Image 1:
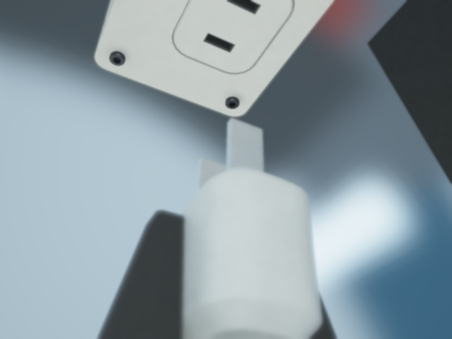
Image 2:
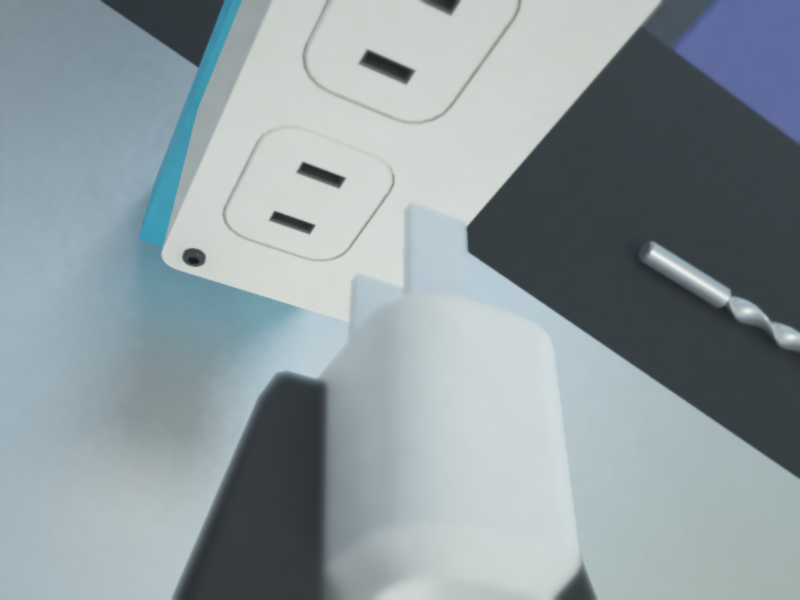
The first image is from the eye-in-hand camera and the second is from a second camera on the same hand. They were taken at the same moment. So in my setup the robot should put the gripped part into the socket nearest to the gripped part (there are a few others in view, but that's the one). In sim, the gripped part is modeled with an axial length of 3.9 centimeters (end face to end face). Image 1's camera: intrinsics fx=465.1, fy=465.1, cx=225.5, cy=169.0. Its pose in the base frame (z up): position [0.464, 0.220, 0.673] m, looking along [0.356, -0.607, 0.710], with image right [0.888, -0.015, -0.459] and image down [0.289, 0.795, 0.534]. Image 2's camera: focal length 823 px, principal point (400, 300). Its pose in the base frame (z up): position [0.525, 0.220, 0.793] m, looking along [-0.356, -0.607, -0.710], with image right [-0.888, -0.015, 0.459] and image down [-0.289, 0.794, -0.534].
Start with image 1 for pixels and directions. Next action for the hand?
It's lined up and straight, so push it straight in.
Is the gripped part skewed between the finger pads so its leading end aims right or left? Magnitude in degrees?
0 degrees
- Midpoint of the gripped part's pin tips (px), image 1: (228, 144)
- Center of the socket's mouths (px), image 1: (231, 23)
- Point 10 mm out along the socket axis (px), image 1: (230, 50)
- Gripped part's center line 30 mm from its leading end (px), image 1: (225, 295)
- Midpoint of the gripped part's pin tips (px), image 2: (405, 249)
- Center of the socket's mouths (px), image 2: (408, 32)
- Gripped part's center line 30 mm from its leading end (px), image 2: (404, 518)
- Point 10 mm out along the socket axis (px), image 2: (407, 79)
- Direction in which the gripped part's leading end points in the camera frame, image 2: [0.01, -0.80, 0.60]
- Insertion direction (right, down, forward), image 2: [0.01, -0.79, 0.61]
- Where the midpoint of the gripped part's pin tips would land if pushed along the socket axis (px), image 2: (408, 34)
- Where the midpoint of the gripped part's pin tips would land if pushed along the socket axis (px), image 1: (230, 23)
